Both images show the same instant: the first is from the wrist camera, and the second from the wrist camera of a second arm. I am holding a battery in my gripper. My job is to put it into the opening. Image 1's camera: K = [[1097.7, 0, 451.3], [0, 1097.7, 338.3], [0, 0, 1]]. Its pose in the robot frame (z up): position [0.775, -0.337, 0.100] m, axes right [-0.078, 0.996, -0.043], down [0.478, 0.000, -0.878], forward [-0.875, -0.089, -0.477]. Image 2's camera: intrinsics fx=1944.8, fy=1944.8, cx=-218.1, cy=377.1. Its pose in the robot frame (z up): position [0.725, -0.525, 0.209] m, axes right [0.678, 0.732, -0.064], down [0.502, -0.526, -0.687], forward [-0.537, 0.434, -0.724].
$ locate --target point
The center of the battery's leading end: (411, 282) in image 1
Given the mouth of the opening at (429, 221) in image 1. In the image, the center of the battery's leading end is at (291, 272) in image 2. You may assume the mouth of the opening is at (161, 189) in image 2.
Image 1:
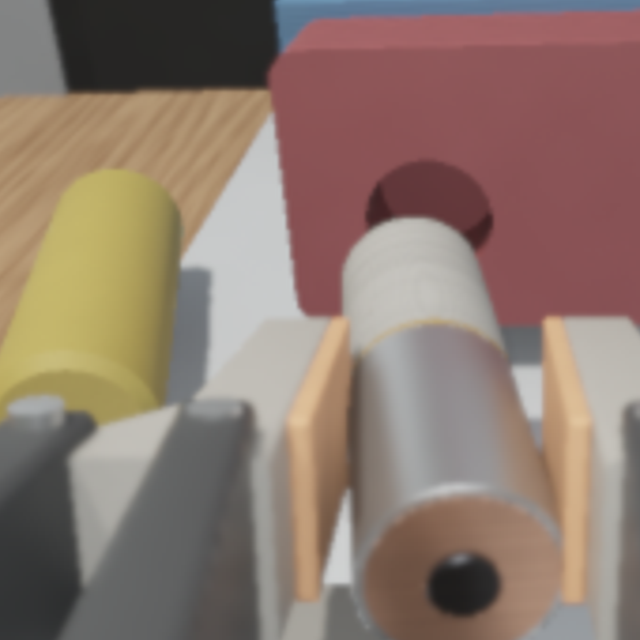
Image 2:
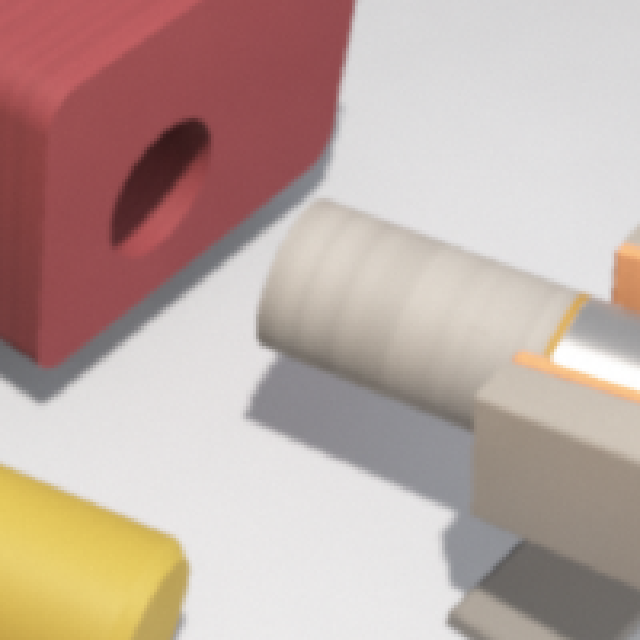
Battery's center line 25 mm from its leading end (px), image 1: (424, 359)
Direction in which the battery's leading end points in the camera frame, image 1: [-0.10, -0.45, 0.89]
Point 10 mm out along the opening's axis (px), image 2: (219, 223)
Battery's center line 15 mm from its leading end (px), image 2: (399, 313)
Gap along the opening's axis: 0.0223 m
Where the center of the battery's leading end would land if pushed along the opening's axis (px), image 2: (158, 195)
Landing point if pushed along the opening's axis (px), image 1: (426, 225)

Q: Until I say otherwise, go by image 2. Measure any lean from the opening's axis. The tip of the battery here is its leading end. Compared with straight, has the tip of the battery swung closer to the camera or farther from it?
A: closer

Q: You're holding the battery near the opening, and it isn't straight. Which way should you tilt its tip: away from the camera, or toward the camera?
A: away

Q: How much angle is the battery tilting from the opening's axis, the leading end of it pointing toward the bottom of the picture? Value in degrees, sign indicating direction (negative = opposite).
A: 9

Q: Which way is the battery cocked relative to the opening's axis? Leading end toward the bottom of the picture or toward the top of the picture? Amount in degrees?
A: 9° down
